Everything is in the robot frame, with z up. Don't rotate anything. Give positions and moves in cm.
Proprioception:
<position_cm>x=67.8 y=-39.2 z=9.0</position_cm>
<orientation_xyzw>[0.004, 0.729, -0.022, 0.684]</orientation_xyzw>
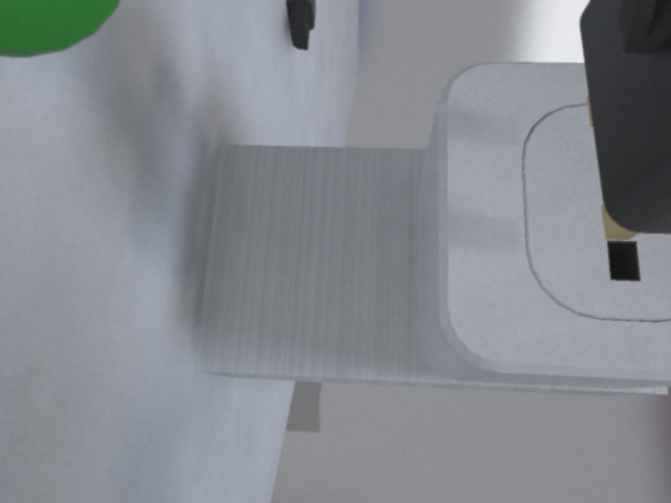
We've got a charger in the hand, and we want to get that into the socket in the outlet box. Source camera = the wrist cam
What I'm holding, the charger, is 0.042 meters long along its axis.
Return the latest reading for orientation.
[0.004, 0.729, -0.022, 0.684]
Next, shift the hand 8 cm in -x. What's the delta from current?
x=-8.0 y=0.0 z=0.0
